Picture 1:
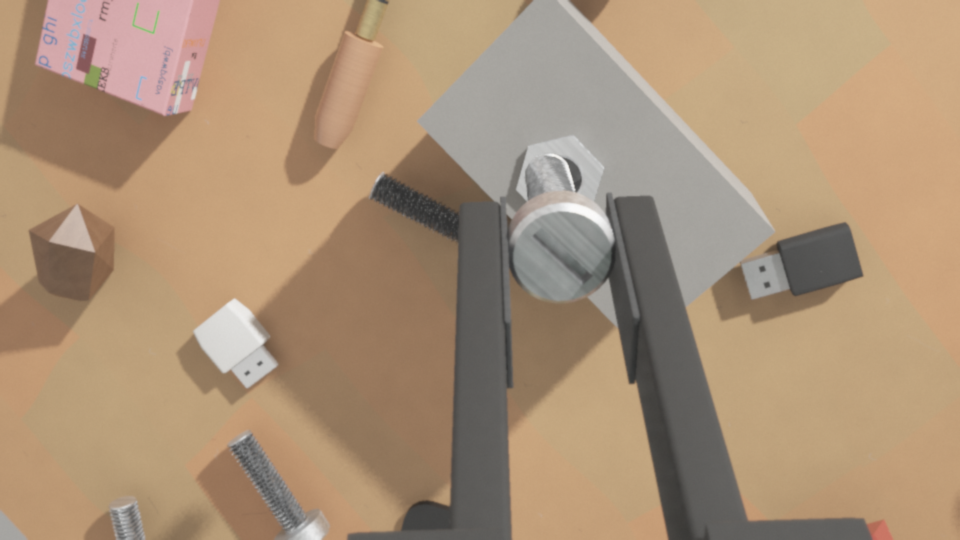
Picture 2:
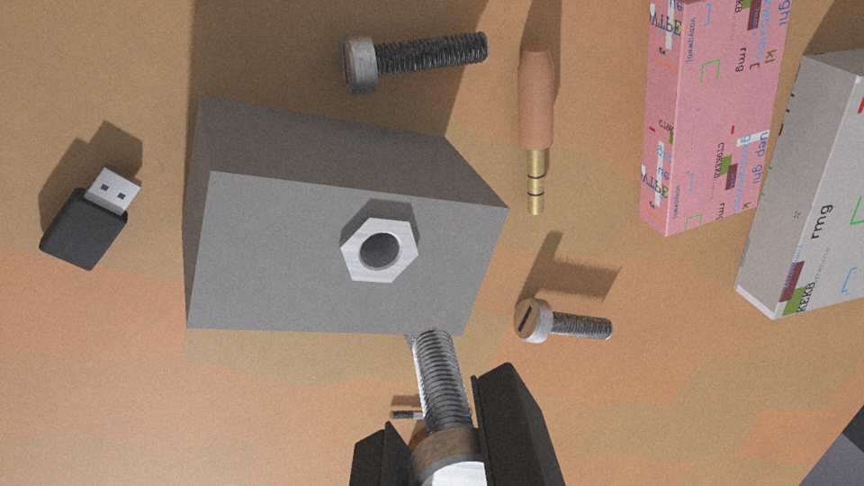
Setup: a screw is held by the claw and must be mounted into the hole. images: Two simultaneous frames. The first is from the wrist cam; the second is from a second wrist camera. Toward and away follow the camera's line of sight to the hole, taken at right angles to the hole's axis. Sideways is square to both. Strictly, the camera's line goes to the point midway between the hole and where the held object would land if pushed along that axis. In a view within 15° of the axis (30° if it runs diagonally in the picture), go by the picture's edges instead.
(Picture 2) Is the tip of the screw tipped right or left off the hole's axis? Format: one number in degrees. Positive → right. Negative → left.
10
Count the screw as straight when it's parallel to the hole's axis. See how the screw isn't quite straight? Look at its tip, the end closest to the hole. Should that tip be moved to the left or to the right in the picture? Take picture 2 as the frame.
Left
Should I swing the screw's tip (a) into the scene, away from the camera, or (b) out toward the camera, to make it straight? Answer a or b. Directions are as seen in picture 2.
b
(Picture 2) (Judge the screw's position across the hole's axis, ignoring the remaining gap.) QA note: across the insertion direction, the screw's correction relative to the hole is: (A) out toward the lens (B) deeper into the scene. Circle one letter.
A
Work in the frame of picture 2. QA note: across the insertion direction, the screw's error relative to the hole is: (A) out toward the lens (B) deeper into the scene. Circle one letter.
B
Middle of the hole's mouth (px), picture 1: x=559, y=179
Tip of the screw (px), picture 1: x=547, y=174
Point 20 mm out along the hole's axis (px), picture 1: x=552, y=193
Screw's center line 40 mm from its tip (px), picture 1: x=560, y=244
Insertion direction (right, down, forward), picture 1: [0.16, -0.26, 0.95]
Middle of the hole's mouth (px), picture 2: x=380, y=251
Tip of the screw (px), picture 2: x=432, y=343
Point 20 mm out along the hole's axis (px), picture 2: x=401, y=292
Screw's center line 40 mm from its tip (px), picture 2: x=459, y=472
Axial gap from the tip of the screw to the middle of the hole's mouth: 34 mm
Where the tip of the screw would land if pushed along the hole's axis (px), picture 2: x=392, y=267
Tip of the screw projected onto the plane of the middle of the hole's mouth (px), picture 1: x=559, y=152
